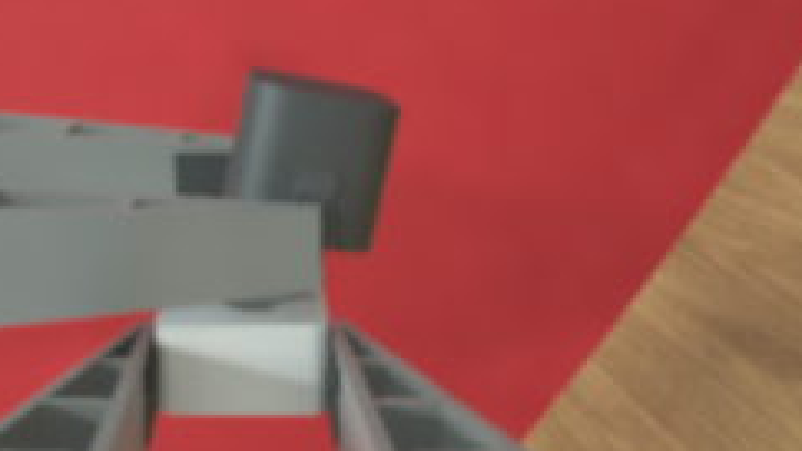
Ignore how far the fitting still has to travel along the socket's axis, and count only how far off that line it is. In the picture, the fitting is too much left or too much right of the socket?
Too much right
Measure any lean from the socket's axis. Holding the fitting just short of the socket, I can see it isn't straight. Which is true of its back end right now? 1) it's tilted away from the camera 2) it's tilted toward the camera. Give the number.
1
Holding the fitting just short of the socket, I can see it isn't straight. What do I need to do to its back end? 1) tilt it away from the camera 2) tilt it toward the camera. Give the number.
2
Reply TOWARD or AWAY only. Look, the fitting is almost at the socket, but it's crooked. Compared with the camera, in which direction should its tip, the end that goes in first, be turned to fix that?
AWAY
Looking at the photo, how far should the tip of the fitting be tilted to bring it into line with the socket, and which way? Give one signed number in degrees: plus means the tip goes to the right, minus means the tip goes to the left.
11°
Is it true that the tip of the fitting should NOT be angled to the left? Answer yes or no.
yes
